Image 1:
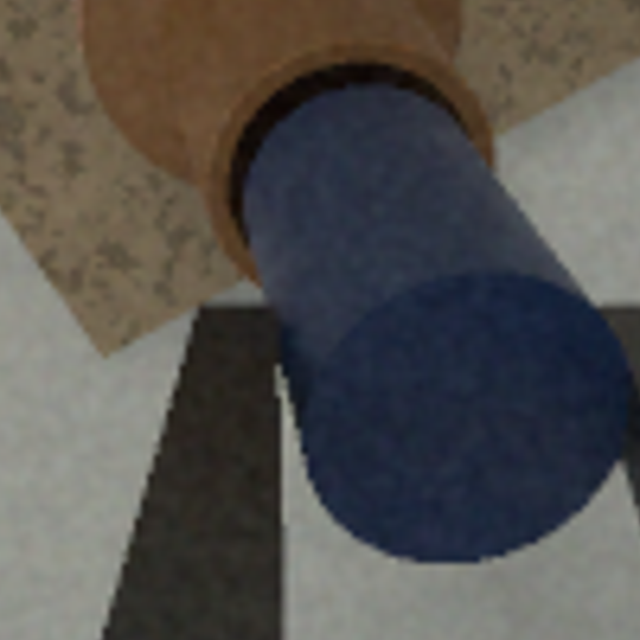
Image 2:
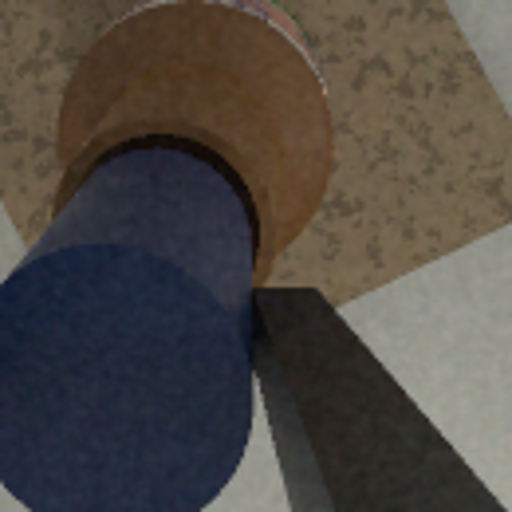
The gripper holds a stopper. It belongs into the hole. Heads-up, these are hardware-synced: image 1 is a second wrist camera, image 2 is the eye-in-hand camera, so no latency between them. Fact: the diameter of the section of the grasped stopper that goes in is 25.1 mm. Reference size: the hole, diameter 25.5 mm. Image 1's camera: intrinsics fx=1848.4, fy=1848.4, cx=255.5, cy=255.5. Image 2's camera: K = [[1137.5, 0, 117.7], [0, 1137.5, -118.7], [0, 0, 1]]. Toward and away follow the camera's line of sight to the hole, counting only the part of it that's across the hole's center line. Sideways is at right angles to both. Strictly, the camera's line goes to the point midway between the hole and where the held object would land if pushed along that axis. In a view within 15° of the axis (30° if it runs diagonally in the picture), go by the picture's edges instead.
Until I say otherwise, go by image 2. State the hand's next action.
It's lined up and straight, so guide it straight in.
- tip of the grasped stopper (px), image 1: [361, 198]
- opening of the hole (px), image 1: [352, 180]
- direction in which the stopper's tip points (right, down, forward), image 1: [-0.14, -0.43, 0.89]
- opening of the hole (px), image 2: [162, 230]
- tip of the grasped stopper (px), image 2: [158, 241]
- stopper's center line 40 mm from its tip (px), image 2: [111, 374]
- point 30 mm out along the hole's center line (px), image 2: [133, 318]
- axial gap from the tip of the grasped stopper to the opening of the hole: 4.4 mm
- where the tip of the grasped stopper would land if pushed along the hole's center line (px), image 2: [161, 230]
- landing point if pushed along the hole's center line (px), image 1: [353, 180]
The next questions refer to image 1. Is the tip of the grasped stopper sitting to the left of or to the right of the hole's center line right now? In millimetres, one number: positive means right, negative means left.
+0.1
